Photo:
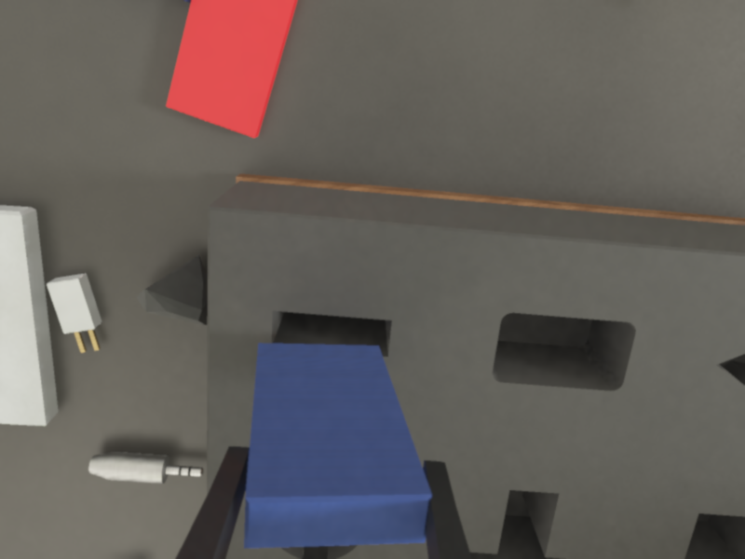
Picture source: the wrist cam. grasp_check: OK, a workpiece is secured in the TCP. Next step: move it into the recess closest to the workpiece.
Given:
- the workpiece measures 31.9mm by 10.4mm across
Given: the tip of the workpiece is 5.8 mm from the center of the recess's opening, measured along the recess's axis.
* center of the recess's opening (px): (331, 334)
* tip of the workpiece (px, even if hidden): (318, 361)
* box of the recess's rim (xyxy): [271, 310, 392, 357]
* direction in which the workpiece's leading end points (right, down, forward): [-0.14, -0.32, 0.94]
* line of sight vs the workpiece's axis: 26°
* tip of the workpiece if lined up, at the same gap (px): (329, 343)
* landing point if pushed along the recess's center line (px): (319, 351)

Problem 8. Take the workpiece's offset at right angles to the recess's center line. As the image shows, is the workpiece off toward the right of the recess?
No

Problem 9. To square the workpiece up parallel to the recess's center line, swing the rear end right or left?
left

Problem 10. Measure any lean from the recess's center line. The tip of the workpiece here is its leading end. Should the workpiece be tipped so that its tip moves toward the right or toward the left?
Its tip should move toward the right.

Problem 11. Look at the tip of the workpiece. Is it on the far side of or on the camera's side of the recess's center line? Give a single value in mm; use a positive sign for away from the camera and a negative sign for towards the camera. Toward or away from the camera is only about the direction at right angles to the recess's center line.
5.8

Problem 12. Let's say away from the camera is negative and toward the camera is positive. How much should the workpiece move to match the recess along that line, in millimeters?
+5.8 mm
